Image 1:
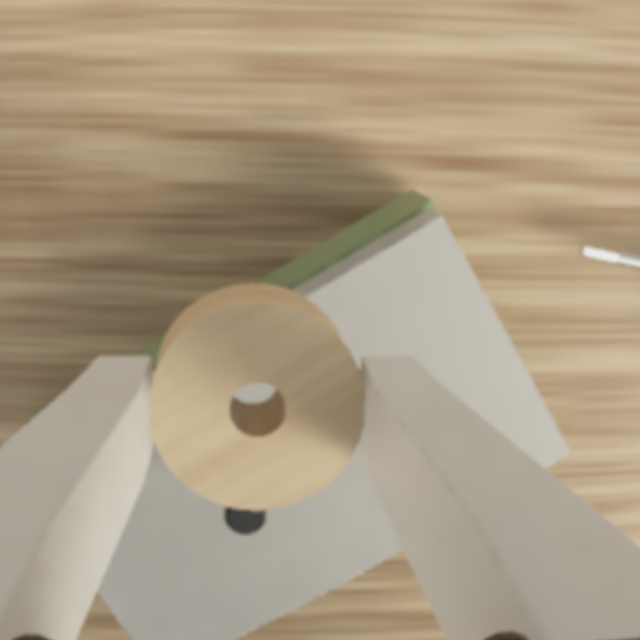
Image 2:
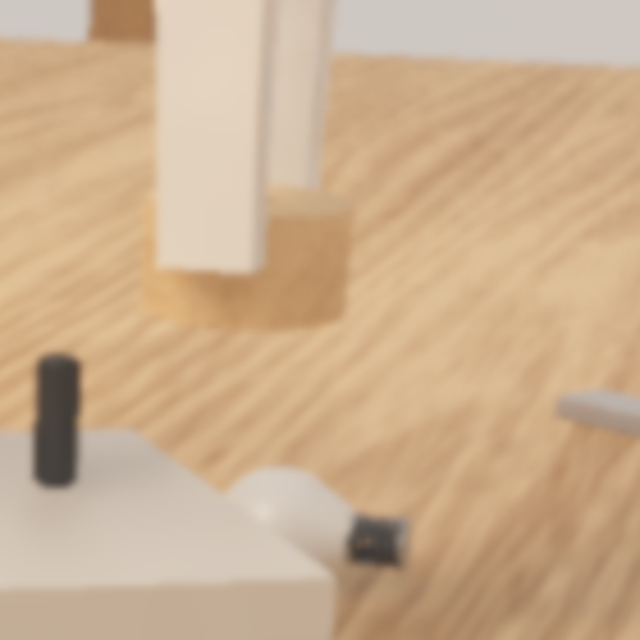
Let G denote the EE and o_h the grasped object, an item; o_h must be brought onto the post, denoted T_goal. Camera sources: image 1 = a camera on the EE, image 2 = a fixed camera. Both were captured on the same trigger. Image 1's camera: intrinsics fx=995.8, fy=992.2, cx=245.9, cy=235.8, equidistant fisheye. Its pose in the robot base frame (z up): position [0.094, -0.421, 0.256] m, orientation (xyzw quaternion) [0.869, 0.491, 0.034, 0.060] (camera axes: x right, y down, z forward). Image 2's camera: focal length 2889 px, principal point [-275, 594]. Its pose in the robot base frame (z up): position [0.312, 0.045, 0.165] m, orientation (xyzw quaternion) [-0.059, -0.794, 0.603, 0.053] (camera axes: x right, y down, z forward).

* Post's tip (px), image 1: [245, 518]
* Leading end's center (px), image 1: [252, 378]
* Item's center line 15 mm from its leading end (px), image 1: [256, 401]
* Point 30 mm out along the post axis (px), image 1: [245, 585]
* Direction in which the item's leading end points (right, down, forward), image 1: [-0.03, -0.12, 0.99]
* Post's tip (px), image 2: [59, 355]
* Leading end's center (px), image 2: [242, 309]
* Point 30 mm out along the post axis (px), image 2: [66, 193]
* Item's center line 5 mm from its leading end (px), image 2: [244, 282]
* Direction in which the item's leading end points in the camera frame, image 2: [-0.01, 0.95, 0.30]
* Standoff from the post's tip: 11 mm
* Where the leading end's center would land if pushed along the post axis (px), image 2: [238, 372]
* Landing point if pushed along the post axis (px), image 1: [252, 363]

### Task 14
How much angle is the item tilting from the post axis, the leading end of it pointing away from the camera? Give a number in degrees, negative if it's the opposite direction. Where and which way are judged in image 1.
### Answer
1

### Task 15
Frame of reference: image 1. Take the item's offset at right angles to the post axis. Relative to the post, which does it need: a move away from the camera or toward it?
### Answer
away
